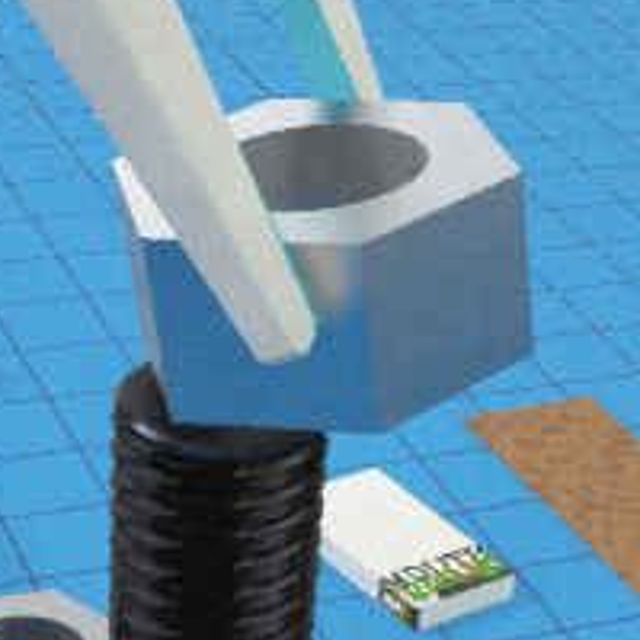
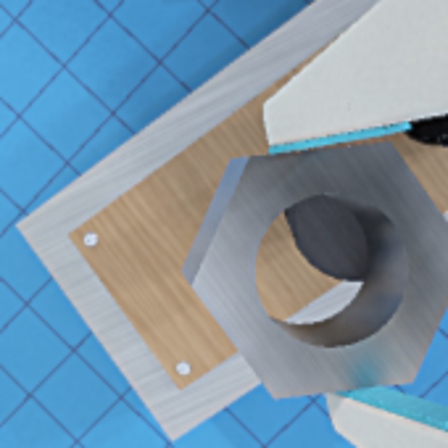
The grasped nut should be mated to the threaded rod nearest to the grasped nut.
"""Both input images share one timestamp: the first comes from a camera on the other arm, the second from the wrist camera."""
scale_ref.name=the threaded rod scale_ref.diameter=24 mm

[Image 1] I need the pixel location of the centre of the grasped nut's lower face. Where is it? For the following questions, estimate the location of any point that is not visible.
(334, 346)
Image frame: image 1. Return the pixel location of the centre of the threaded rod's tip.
(222, 395)
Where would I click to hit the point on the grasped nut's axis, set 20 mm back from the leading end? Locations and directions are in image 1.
(312, 169)
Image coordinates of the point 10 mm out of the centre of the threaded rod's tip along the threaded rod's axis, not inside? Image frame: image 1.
(226, 312)
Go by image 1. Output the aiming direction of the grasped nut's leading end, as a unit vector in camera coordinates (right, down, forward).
[0.07, 0.84, 0.53]
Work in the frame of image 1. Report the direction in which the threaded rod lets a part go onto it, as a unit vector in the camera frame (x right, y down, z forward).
[-0.11, 0.83, 0.54]
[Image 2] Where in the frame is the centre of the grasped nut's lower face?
(301, 257)
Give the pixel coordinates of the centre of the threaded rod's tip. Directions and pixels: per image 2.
(355, 221)
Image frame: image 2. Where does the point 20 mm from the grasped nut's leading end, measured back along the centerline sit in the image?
(331, 270)
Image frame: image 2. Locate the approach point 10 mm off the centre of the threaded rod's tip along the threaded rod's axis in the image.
(362, 227)
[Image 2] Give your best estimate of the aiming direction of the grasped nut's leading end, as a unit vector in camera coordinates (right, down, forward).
[-0.03, -0.05, 1.00]
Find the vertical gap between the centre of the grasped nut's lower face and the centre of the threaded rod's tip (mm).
6.2 mm
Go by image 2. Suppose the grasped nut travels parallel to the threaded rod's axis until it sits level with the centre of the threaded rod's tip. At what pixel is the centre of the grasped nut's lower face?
(300, 252)
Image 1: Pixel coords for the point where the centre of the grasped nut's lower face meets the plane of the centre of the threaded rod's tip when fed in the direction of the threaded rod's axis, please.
(330, 396)
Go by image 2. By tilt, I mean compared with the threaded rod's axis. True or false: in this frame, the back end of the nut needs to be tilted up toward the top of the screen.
False
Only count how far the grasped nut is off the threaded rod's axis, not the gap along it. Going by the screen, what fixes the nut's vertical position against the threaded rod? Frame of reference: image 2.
Bring it higher
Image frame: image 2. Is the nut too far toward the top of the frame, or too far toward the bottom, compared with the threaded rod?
Too far toward the bottom
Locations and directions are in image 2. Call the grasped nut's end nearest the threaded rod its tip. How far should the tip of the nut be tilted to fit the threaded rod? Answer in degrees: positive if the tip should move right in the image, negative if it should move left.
+10°
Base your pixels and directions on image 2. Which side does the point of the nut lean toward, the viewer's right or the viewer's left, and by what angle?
The viewer's left, 10°
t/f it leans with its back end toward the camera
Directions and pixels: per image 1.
false
